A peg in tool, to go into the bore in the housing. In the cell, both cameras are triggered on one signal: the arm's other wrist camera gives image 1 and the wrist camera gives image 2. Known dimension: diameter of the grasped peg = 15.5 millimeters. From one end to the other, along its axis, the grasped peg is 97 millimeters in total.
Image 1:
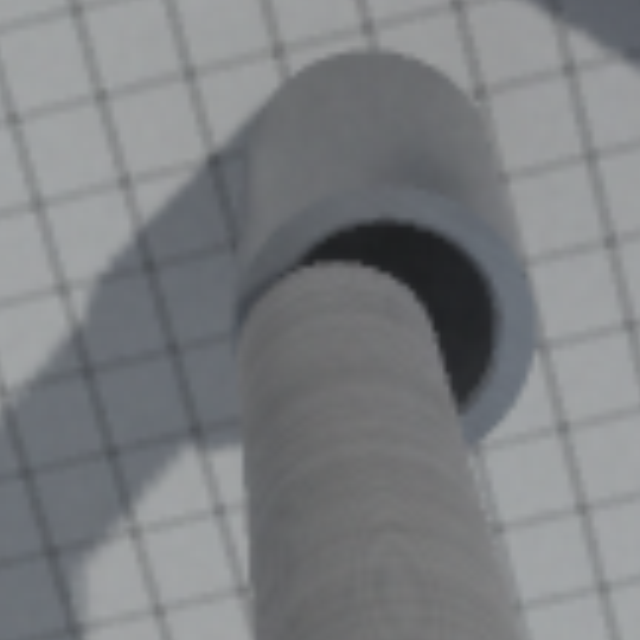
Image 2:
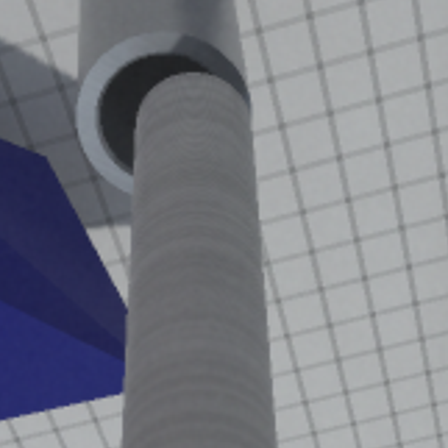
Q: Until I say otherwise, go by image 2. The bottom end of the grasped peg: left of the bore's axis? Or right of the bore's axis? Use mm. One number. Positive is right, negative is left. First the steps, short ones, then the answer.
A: Leading end at (194, 129), bore at (164, 120)
Gap along the axis ≈ 4.4 mm
Pushed straight in, it lands at (192, 114)
Its miss has a component of 28.2 px right
Scale that way ≈ 7.4 px/mm
Offset = 28.2 / 7.4 = 3.8 mm
=> 3.8

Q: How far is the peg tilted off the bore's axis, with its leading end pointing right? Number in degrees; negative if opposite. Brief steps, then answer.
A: Leading end at (194, 129)
50 mm back along its center line: (197, 354)
If it were straight, that would be at (215, 354)
The difference has a component of 17.9 px left
At about 9.33 px/mm, that's 17.9 / 9.33 = 1.9 mm
Its tail end leans asin(1.9 / 50) = 2° that way, so its leading end points right
=> 2

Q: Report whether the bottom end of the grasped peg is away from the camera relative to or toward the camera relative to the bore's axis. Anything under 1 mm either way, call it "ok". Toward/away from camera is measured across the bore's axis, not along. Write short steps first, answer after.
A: Image 2: leading end at (194, 129), bore at (164, 120)
Image 1: leading end at (337, 358), bore at (384, 332)
Let g be the gap along the axis, d the offset away from image 2's camera, and s the offset to the right in image 2
s ≈ 3.8 mm
In image 2 it looks 1.4 mm out along the axis: 0.45 g + 0.89 d - 0.02 s = 1.4
In image 1 it looks 1.7 mm out along the axis: 0.31 g - 0.95 d - 0.05 s = 1.7
Solving: g = 4.4 mm, d = -0.6 mm
=> ok

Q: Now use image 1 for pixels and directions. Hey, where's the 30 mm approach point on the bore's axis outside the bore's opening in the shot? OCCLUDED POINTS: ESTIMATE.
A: (398, 467)

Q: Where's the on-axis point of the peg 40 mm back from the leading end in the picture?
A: (371, 558)

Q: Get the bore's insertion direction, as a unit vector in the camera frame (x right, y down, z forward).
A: [0.02, -0.29, 0.96]

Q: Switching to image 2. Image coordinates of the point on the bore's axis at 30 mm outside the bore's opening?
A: (172, 239)

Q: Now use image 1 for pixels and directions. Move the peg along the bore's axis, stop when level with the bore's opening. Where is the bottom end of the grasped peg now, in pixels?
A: (336, 340)
